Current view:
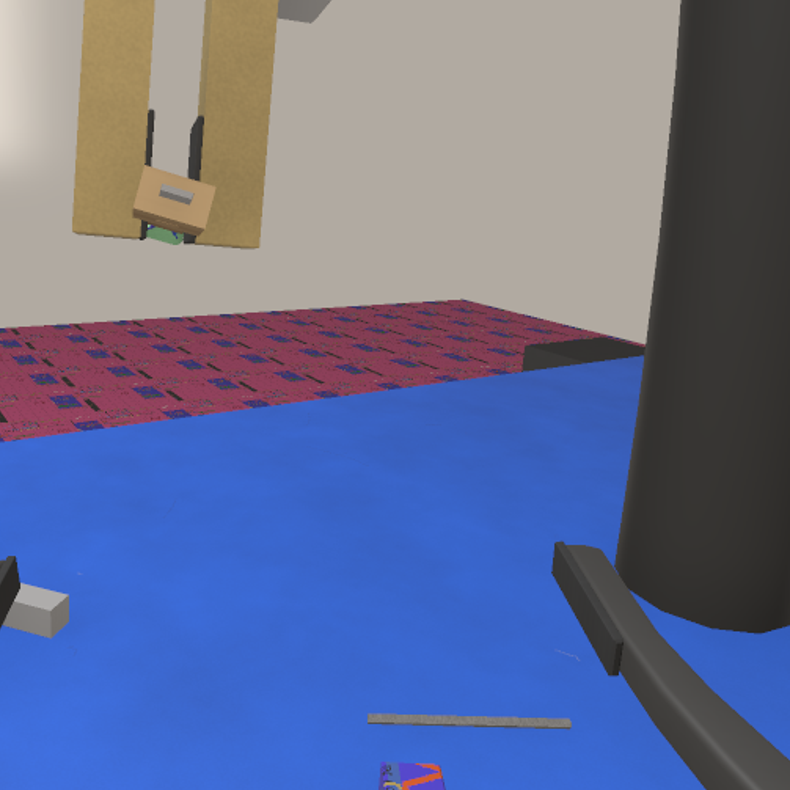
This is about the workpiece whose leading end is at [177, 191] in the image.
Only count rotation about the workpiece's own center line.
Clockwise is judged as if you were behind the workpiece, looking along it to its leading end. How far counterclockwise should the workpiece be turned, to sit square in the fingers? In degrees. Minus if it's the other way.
-11.4
